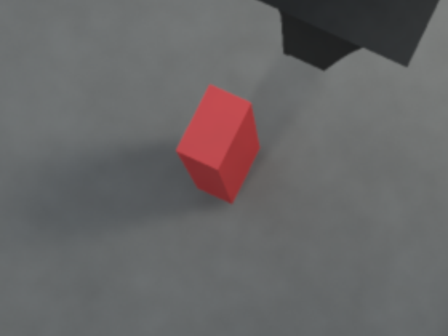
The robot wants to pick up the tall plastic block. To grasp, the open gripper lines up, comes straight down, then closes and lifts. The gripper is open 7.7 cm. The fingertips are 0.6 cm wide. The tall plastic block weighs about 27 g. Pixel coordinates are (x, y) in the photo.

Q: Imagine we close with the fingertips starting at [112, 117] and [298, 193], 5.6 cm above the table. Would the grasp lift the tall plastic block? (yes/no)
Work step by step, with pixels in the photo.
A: Way in: clear.
The fingers overlap it by 0.4 cm from their tips.
Width at the pads: 1.7 cm
Once gripped, the pads press on it head-on.
Weight: about 27 g
Center of mass: [221, 149], 1.1 cm horizontally from the middle of where it's gripped
The pads can hold that.
Answer: yes
